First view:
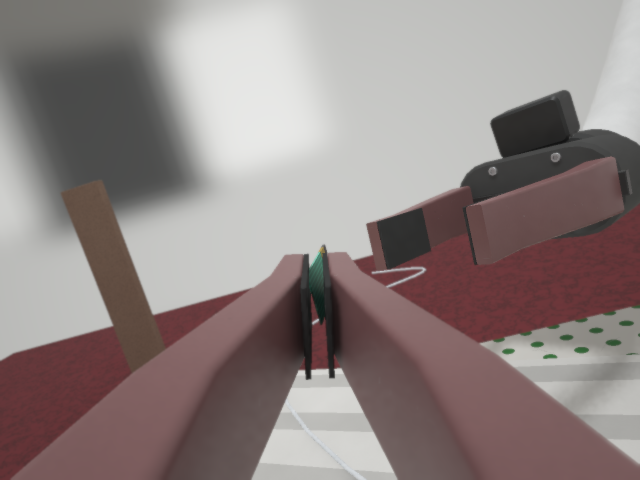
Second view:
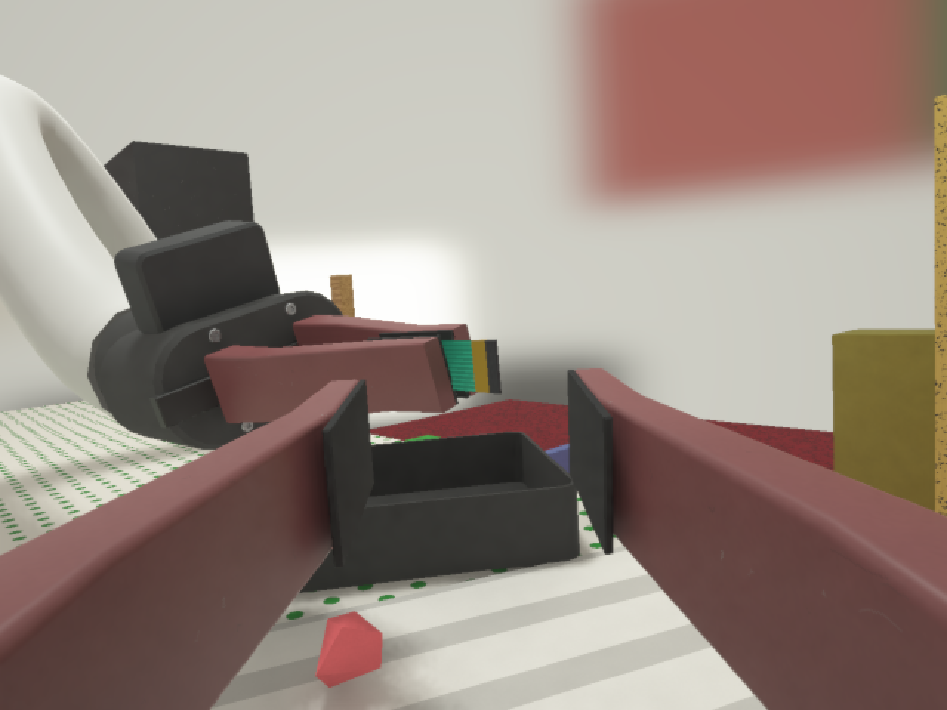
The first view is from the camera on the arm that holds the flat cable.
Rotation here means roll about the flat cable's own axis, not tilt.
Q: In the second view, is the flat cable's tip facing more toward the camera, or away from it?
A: toward
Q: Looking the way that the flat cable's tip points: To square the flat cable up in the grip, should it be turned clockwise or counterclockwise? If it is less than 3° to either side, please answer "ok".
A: clockwise
